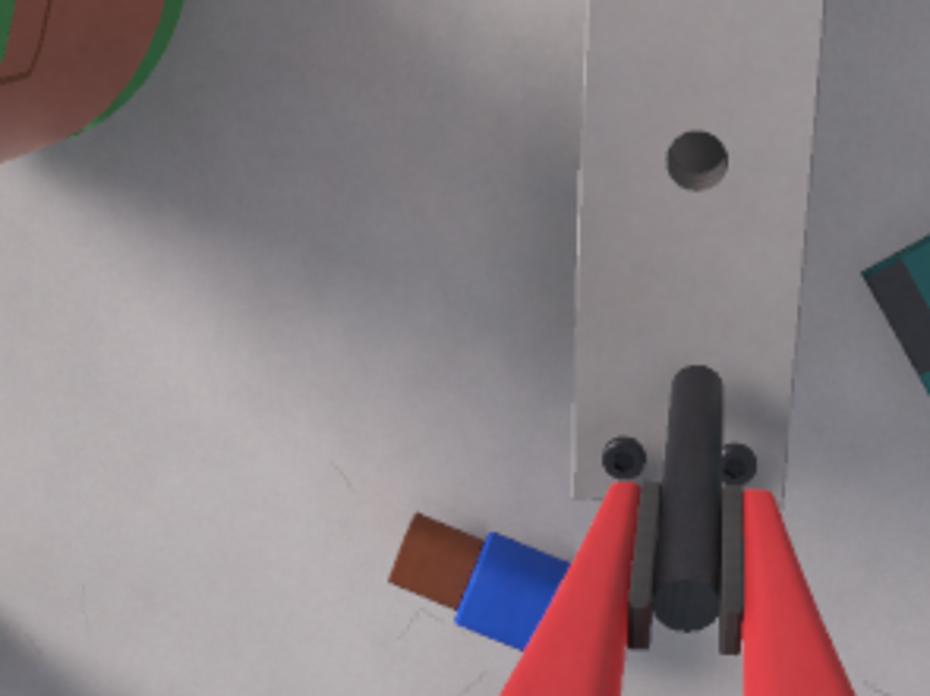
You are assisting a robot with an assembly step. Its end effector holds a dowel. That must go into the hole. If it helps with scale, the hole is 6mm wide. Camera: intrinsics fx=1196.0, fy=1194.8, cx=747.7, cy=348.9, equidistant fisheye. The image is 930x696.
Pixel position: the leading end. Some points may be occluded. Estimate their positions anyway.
(697,387)

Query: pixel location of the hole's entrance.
(697,161)

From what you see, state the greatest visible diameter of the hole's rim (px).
62 px

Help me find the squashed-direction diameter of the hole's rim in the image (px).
61 px

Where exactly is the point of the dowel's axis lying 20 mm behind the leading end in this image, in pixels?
(691,502)

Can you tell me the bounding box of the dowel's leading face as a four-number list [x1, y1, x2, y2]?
[671, 364, 723, 410]

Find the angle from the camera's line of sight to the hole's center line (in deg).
10 degrees

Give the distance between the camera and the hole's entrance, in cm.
11.5 cm

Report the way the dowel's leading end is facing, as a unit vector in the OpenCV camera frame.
[-0.01, -0.46, 0.89]

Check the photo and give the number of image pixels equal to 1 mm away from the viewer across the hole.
10.2

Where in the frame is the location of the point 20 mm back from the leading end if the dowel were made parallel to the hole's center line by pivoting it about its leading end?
(693,473)

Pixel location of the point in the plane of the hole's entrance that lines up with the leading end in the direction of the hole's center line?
(697,379)

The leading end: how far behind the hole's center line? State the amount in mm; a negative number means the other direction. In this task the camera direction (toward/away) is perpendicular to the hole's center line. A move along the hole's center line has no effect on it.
22.3

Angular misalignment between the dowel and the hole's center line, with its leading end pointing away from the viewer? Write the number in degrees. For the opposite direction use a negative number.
-8

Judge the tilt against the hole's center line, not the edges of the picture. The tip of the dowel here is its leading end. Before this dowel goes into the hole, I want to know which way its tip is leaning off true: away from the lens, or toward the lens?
Toward the lens
